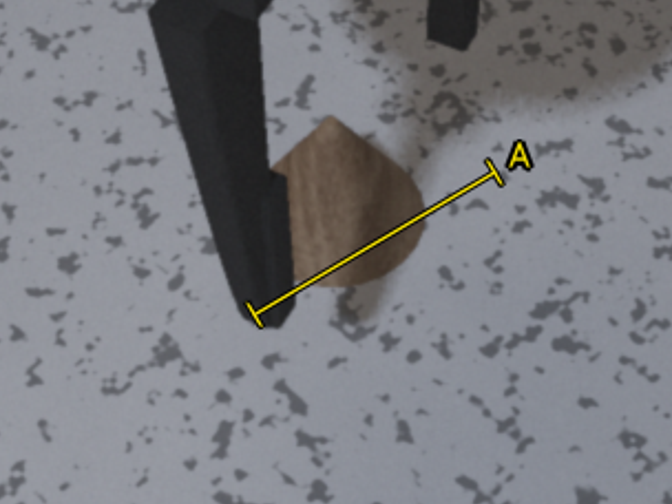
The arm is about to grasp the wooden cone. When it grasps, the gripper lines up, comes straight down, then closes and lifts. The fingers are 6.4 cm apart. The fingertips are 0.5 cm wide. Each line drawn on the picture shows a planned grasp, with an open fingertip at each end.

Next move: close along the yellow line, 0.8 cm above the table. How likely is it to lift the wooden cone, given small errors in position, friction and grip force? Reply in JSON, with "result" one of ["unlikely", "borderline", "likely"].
{"result": "unlikely"}
